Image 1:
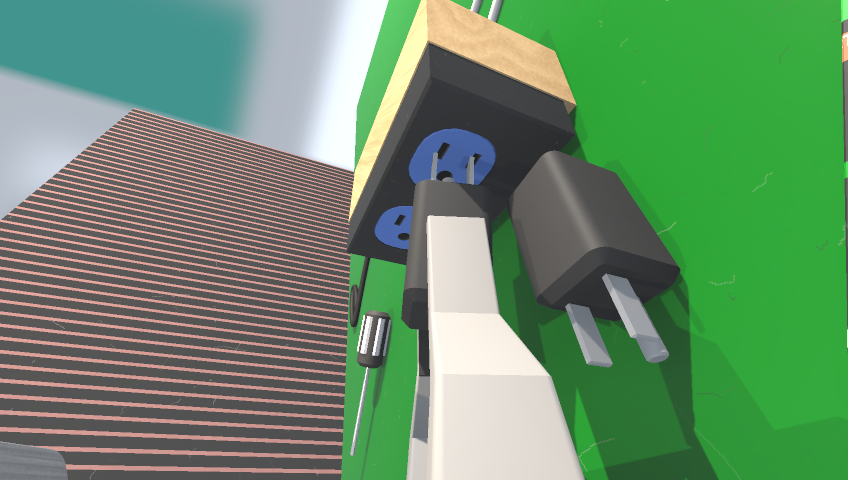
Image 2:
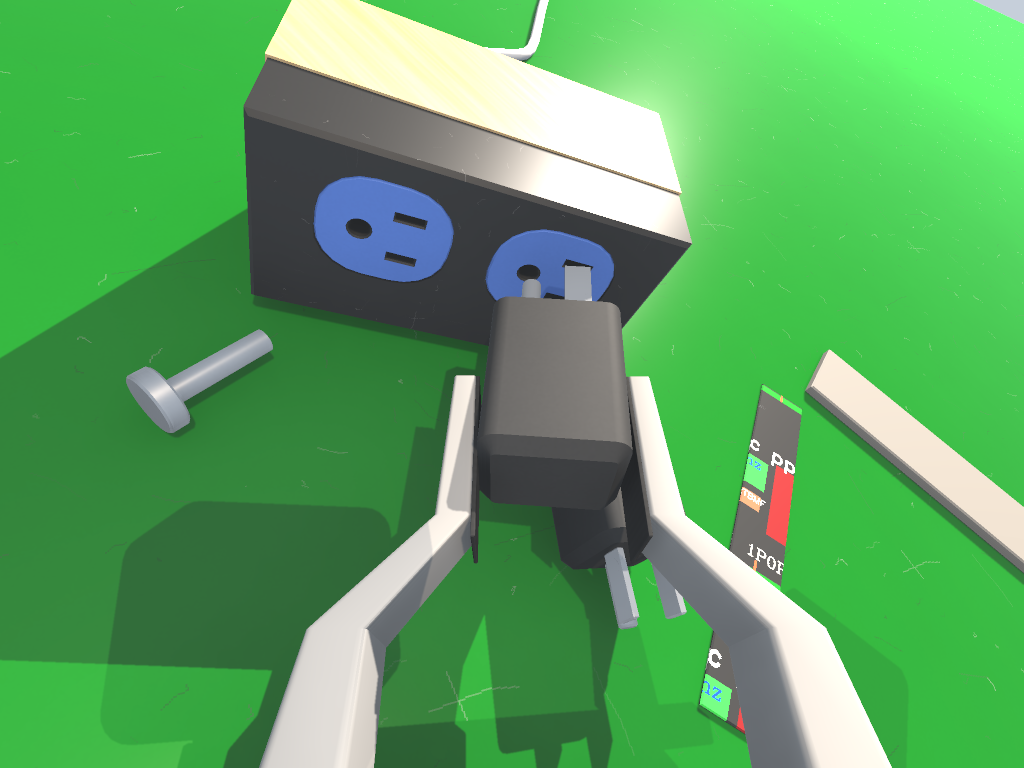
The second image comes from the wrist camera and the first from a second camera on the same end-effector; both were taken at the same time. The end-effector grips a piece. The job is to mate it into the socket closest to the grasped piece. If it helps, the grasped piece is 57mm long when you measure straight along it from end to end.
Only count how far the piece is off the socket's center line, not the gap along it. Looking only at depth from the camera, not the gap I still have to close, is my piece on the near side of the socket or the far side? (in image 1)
It's on the near side.

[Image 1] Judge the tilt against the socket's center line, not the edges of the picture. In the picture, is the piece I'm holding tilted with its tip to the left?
No

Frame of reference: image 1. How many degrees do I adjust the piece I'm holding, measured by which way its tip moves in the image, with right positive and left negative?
-5°

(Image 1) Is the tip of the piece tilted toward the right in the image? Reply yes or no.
yes

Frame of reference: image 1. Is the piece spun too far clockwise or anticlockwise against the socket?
anticlockwise

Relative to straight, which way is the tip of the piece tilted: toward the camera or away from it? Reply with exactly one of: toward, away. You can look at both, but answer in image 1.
toward

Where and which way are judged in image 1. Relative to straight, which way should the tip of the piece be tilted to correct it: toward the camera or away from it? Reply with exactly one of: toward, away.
away
